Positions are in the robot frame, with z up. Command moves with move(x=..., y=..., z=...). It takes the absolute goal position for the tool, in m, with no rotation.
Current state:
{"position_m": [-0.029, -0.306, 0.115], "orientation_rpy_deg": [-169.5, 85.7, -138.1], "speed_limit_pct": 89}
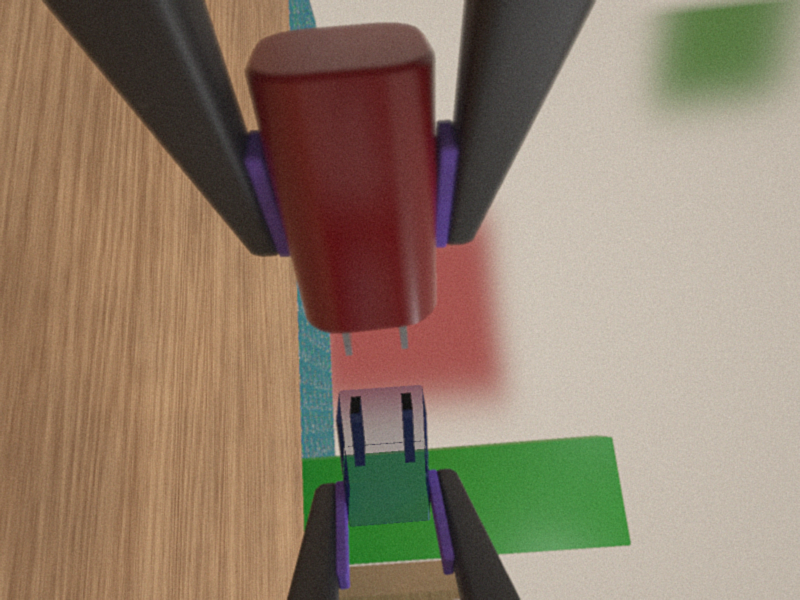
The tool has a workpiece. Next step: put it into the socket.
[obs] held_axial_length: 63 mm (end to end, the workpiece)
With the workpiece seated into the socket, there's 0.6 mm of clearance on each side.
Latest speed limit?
89%
